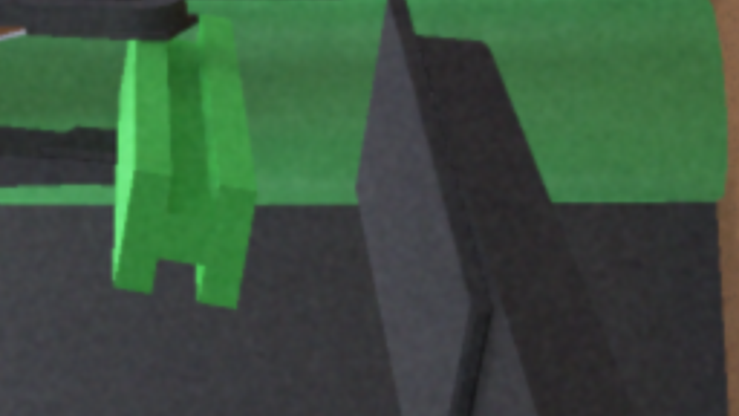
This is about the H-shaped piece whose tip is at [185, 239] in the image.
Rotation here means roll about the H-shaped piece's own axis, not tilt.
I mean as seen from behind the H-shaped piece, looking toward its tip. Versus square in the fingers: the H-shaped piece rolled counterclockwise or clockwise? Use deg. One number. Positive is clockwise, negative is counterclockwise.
-17
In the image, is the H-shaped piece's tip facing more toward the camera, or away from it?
Toward
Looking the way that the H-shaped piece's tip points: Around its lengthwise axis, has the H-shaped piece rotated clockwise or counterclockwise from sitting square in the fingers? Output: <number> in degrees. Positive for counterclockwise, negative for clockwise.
17
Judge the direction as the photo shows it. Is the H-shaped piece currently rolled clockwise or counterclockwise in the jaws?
Clockwise
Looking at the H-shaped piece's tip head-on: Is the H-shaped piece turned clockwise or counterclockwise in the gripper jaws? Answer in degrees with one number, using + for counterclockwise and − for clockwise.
-17
